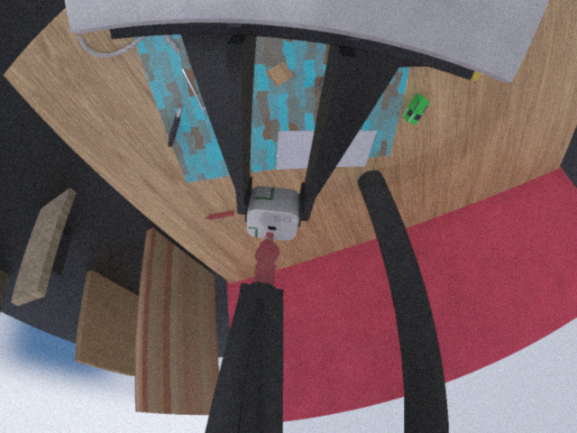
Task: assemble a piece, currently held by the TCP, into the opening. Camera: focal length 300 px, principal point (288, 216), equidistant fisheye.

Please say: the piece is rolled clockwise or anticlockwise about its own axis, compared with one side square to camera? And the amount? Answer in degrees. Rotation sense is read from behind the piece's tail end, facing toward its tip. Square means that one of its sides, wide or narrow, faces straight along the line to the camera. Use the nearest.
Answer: Hard to tell from this view: somewhere between 36 degrees clockwise and 19 degrees anticlockwise. A closer look or another angle would help.
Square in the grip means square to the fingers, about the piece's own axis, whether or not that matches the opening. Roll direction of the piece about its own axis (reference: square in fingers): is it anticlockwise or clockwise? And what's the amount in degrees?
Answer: Unclear from this view: probably between 46 degrees clockwise and 8 degrees anticlockwise. A closer look or another angle would help.
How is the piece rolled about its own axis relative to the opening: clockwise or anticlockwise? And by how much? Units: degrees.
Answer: Hard to tell from this view: somewhere between 56 degrees clockwise and 1 degree clockwise. I'd look again from closer, or from another side.
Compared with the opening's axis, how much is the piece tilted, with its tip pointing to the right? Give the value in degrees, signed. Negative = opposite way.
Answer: 1
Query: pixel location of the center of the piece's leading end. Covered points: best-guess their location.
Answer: (269, 233)
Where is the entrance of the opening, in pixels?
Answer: (272, 228)
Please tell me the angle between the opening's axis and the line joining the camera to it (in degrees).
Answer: 54
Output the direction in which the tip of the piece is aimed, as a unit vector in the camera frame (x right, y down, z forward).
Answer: [0.08, -0.81, 0.59]
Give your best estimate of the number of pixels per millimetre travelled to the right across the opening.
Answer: 2.0
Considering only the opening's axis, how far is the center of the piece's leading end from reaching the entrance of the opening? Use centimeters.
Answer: 0.27 cm
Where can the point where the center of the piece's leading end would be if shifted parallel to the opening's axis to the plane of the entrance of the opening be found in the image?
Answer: (270, 229)
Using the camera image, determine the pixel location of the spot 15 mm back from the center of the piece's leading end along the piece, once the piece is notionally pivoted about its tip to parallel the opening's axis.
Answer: (267, 259)
